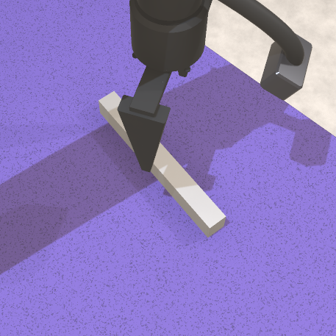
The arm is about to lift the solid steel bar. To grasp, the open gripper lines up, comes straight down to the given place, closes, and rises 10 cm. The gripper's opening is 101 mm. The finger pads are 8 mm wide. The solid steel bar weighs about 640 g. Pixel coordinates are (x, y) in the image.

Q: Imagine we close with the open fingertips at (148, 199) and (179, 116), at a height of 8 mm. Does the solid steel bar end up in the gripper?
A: No
